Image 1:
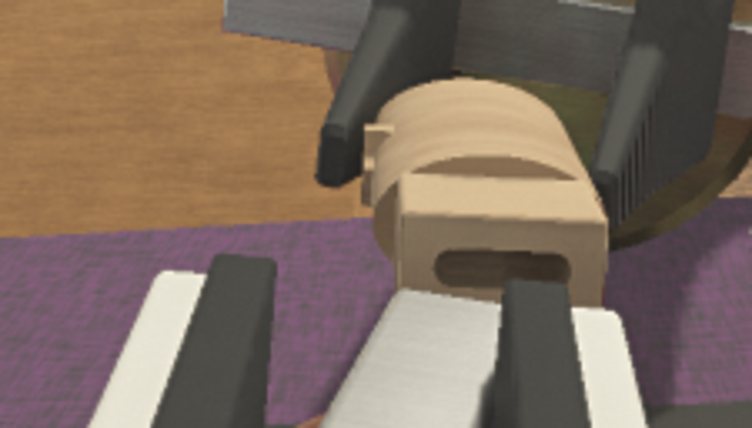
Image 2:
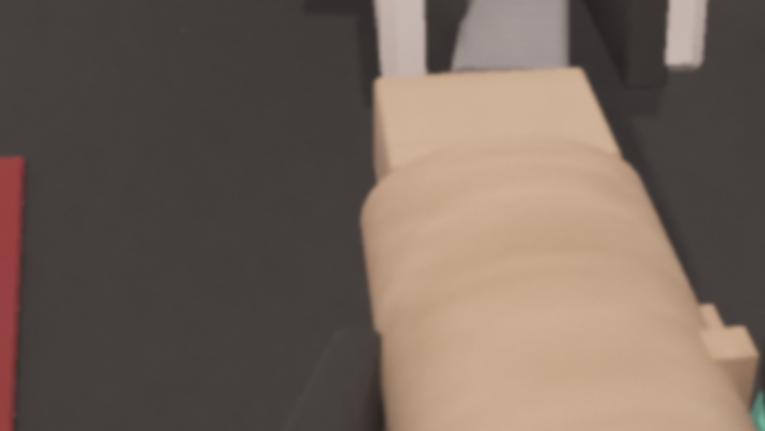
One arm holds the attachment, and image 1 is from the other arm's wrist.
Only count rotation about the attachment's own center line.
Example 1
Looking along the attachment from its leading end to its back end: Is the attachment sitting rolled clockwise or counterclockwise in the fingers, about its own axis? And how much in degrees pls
4.5° counterclockwise

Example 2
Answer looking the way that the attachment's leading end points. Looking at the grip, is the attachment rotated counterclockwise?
no
